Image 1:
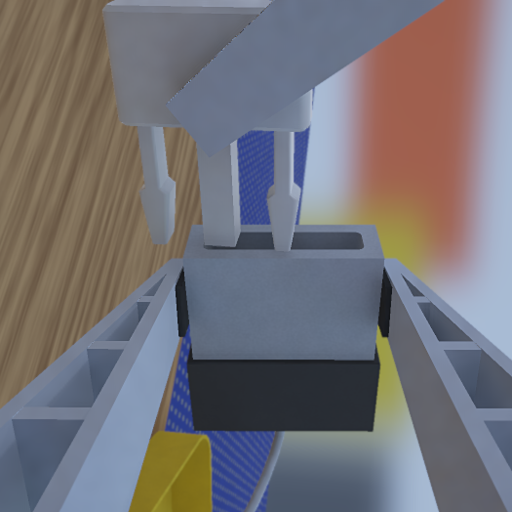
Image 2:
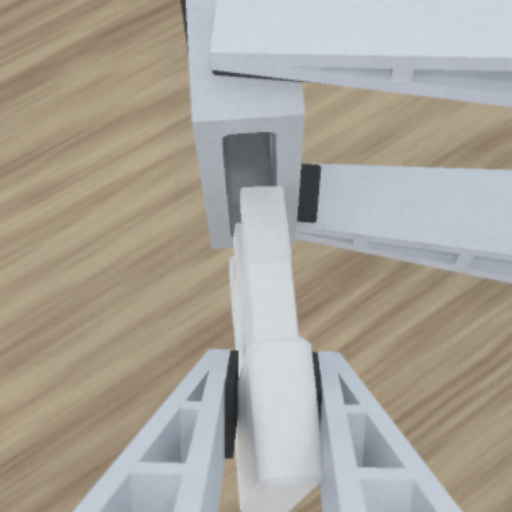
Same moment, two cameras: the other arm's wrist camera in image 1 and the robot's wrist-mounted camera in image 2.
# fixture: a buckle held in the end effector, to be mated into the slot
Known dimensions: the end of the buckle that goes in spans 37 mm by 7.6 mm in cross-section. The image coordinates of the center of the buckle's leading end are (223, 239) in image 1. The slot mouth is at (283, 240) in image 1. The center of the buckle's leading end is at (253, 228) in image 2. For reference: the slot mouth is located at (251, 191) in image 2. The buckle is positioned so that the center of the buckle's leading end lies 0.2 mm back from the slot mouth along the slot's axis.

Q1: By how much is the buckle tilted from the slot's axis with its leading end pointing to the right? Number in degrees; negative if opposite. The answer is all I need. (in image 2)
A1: -0.9
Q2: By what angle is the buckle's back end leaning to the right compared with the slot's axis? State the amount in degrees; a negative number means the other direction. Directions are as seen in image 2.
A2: 0.9
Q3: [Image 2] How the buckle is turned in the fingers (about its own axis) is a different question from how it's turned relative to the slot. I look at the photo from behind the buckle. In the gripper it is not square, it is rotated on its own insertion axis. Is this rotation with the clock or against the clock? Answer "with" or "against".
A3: with
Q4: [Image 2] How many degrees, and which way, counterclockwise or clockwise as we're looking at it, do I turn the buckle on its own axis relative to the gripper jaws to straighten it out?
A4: 6.3 degrees counterclockwise
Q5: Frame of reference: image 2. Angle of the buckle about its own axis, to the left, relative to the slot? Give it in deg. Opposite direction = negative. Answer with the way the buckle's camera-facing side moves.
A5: -6.3
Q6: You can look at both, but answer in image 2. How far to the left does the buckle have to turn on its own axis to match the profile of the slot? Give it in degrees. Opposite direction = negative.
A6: 6.3
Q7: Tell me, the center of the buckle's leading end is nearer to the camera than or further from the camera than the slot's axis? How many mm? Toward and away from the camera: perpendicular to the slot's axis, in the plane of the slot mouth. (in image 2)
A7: further, 14.6 mm
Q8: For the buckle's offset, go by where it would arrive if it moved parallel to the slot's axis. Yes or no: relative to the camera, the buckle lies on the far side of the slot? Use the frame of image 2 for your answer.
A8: Yes
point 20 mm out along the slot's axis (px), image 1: (283, 161)
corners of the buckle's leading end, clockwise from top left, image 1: (160, 228), (293, 236), (289, 251), (151, 243)
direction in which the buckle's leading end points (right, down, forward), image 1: [0.00, 0.84, 0.55]
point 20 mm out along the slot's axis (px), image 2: (259, 296)
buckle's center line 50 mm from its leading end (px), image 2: (277, 486)
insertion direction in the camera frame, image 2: [-0.07, -0.95, 0.30]
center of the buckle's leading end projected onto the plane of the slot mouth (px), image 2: (253, 227)
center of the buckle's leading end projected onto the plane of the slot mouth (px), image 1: (223, 240)
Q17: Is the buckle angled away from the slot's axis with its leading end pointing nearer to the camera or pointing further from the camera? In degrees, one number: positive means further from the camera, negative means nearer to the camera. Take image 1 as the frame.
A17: 0.9
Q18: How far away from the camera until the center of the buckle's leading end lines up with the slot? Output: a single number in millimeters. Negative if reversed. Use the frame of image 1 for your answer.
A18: -0.7
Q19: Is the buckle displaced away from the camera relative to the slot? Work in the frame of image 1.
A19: Yes
